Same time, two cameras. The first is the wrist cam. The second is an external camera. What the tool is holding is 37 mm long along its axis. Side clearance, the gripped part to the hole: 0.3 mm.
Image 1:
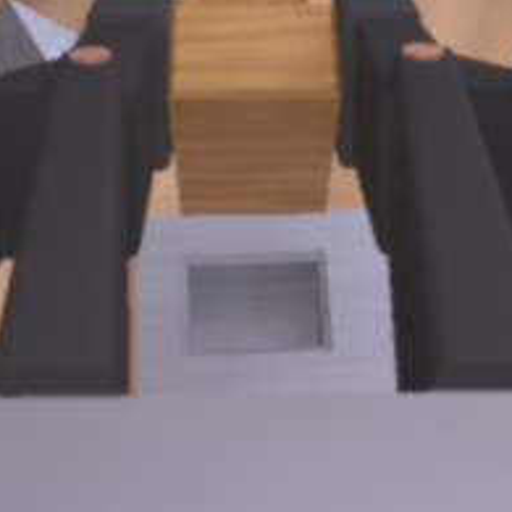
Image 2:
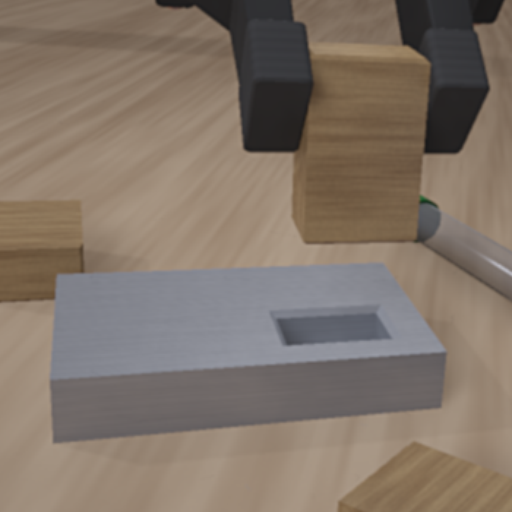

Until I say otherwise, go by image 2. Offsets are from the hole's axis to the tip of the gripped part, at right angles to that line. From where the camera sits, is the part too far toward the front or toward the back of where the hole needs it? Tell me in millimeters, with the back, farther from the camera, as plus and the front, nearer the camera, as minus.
-11.3 mm
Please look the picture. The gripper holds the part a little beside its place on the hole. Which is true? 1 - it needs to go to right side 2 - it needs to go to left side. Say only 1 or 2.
2
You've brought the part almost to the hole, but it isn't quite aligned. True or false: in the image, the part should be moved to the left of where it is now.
True
